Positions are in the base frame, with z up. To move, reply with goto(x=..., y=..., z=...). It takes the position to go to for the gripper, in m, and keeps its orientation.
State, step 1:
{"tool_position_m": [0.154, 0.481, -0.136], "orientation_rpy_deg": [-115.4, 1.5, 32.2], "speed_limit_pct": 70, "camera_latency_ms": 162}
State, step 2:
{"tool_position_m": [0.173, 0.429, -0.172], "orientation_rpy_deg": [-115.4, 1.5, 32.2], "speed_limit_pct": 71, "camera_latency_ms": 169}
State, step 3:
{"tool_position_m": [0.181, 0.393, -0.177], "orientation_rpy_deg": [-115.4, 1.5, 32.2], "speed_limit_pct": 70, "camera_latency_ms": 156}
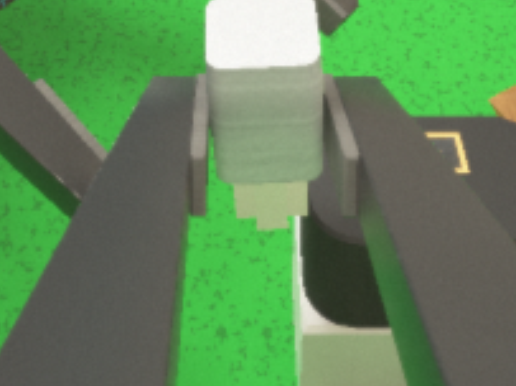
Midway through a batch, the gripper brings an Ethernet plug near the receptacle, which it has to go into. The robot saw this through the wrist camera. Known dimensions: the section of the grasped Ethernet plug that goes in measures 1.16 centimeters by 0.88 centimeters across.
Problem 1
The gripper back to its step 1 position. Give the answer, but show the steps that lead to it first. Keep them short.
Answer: Now at [0.181, 0.393, -0.177]
Move by [-0.027, 0.088, 0.041]
x: 0.181 - 0.027 = 0.154
y: 0.393 + 0.088 = 0.481
z: -0.177 + 0.041 = -0.136
Answer: goto(x=0.154, y=0.481, z=-0.136)
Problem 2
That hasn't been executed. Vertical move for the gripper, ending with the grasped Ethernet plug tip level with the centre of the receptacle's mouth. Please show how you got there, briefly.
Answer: Now at [0.181, 0.393, -0.177]
Move by [0.000, 0.000, -0.004]
x: 0.181 + 0.000 = 0.181
y: 0.393 + 0.000 = 0.393
z: -0.177 - 0.004 = -0.181
Answer: goto(x=0.181, y=0.393, z=-0.181)
